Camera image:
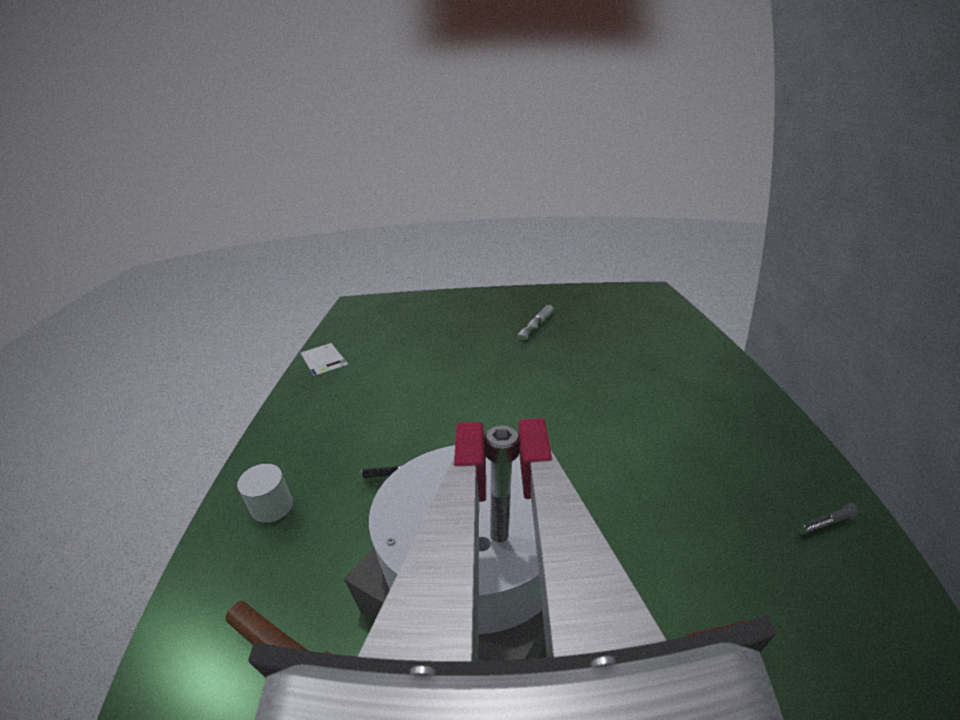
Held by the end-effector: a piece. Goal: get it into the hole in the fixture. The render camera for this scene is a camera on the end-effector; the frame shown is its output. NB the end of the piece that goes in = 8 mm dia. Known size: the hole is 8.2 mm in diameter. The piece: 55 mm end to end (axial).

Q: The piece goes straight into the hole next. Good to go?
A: Not yet. Swing the piece's rear end 2° left, pivoting on its tip. Move the piece 0.008 m left and 0.001 m to the near side. Then guide it straight in.
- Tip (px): [499, 536]
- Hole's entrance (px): [481, 543]
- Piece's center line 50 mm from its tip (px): [501, 446]
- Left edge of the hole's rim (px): [471, 544]
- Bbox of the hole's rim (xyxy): [471, 536, 491, 551]
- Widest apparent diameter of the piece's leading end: 18 px
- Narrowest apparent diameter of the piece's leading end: 14 px
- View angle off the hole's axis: 38°
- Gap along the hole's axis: 0.004 m
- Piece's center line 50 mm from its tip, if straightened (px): [496, 446]
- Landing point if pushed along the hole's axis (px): [499, 541]
